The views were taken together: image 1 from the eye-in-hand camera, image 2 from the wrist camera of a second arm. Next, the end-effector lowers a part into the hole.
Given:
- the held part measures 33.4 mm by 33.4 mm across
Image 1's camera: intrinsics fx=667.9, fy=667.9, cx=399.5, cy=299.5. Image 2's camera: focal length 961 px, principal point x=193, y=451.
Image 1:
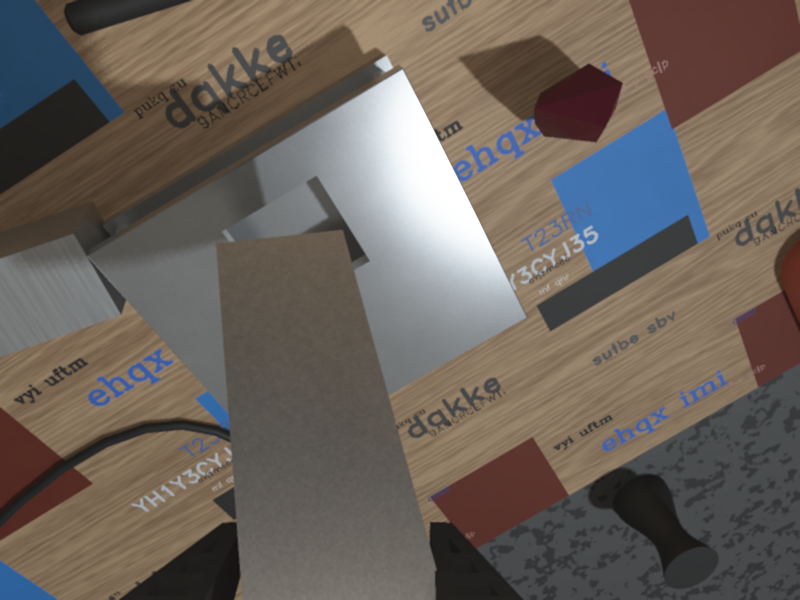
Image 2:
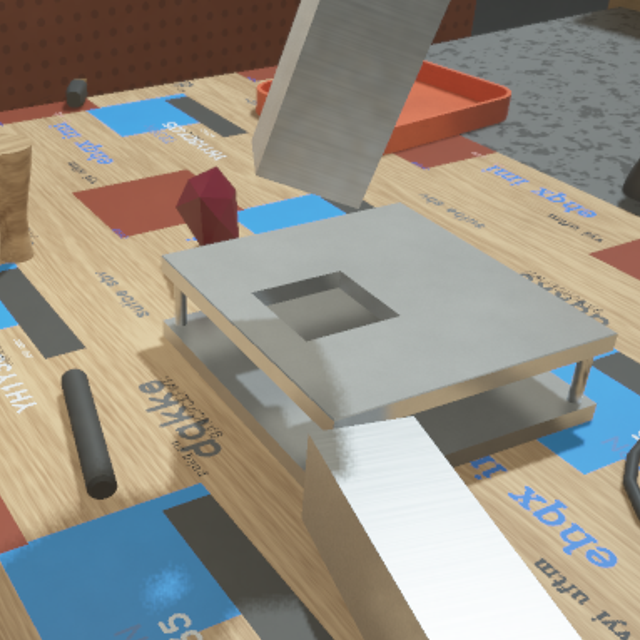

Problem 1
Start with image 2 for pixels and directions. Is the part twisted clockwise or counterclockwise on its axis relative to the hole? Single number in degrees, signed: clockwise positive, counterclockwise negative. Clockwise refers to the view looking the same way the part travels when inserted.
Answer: 27.2

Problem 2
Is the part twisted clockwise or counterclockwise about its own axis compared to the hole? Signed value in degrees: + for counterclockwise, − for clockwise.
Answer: -27.2

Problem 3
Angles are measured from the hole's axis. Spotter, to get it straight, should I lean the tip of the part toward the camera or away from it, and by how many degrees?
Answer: Away from the camera, 4.3°

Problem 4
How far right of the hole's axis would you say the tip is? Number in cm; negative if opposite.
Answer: -1.0

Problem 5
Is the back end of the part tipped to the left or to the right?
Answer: right

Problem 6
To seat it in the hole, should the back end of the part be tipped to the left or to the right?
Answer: left

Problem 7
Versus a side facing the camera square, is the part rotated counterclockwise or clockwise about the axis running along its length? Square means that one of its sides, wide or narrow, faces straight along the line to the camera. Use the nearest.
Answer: counterclockwise

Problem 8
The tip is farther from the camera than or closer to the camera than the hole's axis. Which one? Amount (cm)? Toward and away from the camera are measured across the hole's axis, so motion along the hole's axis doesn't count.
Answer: closer, 0.8 cm

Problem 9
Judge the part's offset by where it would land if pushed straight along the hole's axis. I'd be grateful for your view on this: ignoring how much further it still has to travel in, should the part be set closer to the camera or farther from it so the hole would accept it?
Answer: farther
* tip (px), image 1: x=284, y=281
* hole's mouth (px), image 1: x=298, y=246
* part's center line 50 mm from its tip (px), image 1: x=309, y=429
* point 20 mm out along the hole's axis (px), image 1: x=302, y=270
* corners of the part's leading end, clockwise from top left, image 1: x=215, y=243, x=342, y=229, x=343, y=314, x=231, y=328
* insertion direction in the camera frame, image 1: [-0.20, -0.46, 0.87]
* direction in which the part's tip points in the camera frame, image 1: [-0.23, -0.71, 0.67]
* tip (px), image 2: x=303, y=173
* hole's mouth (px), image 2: x=324, y=304
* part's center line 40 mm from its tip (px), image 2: x=353, y=45
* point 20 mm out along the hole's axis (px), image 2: x=328, y=251
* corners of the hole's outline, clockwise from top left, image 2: x=250, y=292, x=340, y=270, x=400, y=315, x=306, y=341
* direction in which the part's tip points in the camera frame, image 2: [-0.31, 0.77, 0.55]
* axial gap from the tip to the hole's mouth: 5.0 cm
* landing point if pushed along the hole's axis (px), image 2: x=294, y=313
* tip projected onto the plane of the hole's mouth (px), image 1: x=276, y=219

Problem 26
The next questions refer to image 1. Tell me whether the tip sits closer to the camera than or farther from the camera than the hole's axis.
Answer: closer

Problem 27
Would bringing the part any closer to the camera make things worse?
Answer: Yes

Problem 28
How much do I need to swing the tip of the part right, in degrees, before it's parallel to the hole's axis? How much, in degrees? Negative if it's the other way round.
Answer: 1.2
